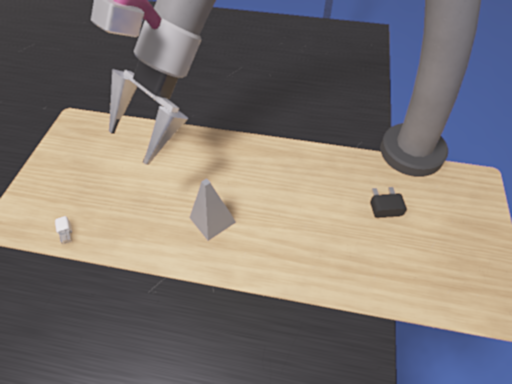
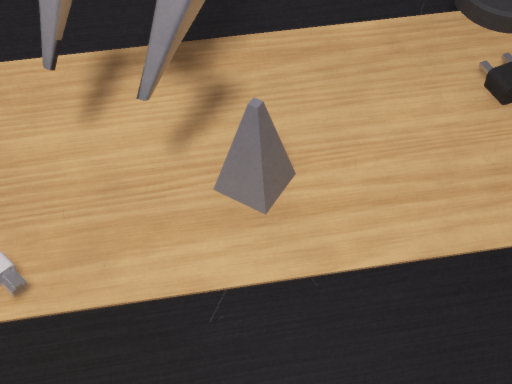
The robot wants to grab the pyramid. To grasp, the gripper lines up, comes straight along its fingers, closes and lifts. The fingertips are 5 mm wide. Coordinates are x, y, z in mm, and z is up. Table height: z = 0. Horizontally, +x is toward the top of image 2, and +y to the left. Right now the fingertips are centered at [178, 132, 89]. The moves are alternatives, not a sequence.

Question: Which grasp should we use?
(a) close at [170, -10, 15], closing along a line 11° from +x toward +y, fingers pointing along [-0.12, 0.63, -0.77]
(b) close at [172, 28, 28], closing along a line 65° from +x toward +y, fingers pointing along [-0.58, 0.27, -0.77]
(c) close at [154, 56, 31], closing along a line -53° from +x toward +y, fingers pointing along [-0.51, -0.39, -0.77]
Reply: (b)

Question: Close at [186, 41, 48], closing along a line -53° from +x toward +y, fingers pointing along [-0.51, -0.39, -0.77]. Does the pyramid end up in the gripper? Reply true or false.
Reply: false

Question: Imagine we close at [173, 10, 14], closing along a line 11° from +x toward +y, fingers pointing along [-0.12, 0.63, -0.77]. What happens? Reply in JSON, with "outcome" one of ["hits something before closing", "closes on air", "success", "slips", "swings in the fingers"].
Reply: {"outcome": "slips"}

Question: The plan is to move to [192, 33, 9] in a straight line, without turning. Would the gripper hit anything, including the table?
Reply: Yes

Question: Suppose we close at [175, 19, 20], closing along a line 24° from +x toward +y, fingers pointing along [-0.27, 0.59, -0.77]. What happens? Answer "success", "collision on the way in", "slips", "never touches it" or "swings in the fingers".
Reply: slips

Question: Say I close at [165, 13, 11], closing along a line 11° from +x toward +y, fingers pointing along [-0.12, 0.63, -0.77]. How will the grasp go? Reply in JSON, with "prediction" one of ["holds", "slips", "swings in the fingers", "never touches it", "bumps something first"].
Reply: {"prediction": "slips"}

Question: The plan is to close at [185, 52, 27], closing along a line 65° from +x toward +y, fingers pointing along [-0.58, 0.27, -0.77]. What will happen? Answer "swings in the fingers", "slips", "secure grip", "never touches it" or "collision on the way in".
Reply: collision on the way in

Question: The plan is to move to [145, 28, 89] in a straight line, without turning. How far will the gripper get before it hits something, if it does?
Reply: All the way

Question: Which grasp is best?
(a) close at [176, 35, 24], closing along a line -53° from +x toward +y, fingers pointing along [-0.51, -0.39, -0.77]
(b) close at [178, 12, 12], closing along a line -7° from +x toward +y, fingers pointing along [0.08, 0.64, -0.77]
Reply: (a)
